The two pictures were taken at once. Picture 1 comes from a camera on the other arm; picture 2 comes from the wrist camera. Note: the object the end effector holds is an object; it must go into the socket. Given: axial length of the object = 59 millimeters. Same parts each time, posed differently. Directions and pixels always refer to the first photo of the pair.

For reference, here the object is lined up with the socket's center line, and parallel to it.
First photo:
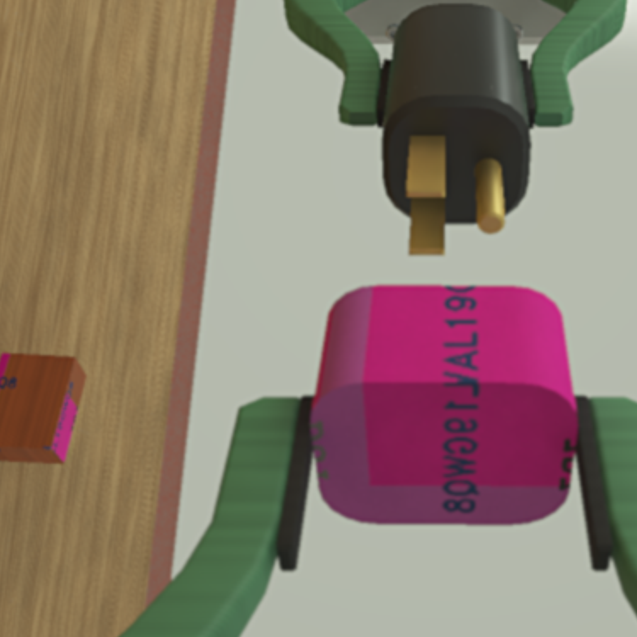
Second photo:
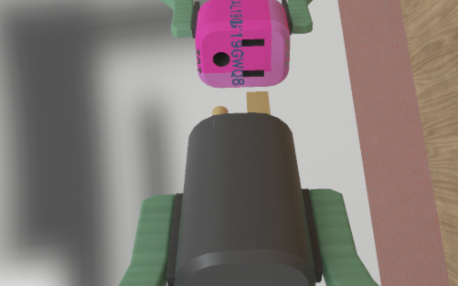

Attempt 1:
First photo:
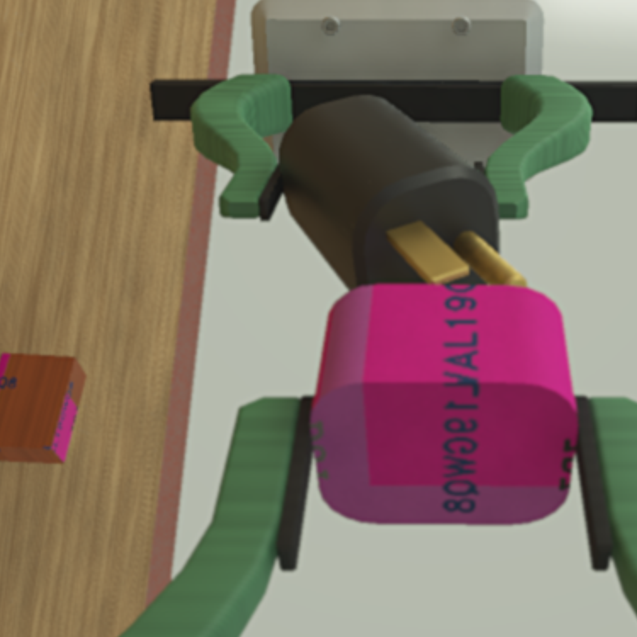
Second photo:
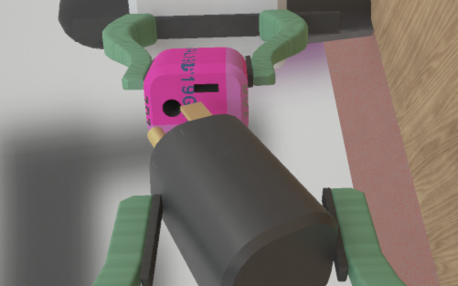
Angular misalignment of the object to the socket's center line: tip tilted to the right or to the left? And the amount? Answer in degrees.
Right, 27.8°
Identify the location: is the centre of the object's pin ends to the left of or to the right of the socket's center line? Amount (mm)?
Right, 4.1 mm
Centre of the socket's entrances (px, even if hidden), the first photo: [457, 345]
